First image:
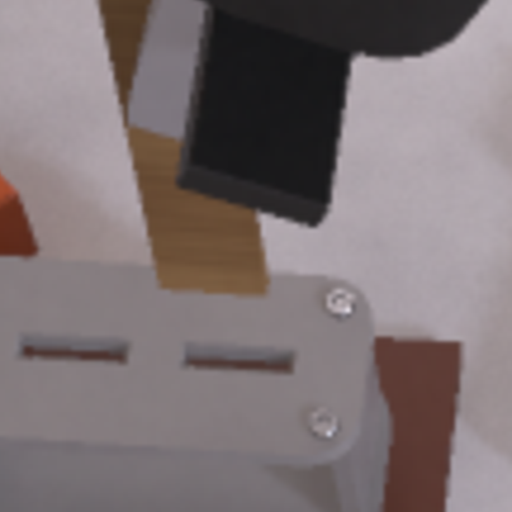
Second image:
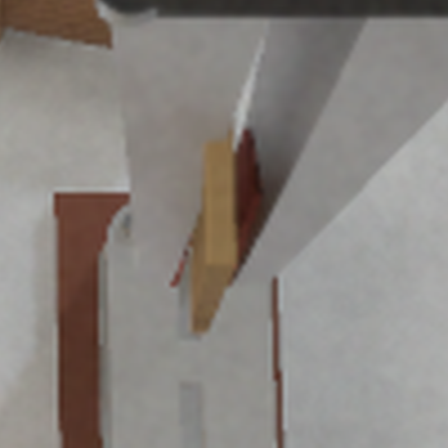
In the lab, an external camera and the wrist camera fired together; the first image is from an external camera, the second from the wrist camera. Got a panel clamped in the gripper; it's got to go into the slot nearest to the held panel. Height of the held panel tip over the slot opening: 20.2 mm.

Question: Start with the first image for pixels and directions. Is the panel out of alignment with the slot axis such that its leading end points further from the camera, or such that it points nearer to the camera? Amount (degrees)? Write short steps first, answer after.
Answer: If it were straight, the panel would be seen about 32° from end-on
It's seen about 39° from end-on
Its rear end leans 39 - 32 = 7° further from the camera, so its leading end points nearer to the camera
=> nearer, 7°
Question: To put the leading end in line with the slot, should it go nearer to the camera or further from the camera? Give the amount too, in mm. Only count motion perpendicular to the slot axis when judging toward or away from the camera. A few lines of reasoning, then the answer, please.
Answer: Leading end at (214, 286), slot at (237, 358)
Gap along the axis ≈ 20.2 mm
Pushed straight in, it lands at (231, 352)
Its miss has a component of 7.5 px further from the camera
Scale that way ≈ 5.43 px/mm
Offset = 7.5 / 5.43 = 1.4 mm
=> nearer, 1.4 mm
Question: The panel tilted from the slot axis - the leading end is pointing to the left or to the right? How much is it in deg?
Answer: left, 2°
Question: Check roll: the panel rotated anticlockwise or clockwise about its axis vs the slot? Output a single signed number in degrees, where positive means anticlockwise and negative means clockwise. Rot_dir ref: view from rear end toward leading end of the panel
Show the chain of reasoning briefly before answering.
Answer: Across its leading end, its midline runs from (161, 282) to (268, 290)
Matched to the slot, that would run from (161, 283) to (268, 289)
So it's rolled about 1° clockwise
=> -1
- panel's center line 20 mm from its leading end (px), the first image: (198, 203)
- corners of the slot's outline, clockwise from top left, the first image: (185, 345), (292, 351), (289, 371), (182, 365)
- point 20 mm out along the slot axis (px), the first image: (220, 293)
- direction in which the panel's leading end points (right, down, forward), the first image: [-0.01, 0.54, 0.84]
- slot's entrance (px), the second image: (188, 297)
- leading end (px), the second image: (198, 289)
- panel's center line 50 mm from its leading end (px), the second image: (208, 240)
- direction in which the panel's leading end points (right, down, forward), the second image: [0.16, 0.07, 0.98]
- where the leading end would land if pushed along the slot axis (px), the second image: (183, 302)
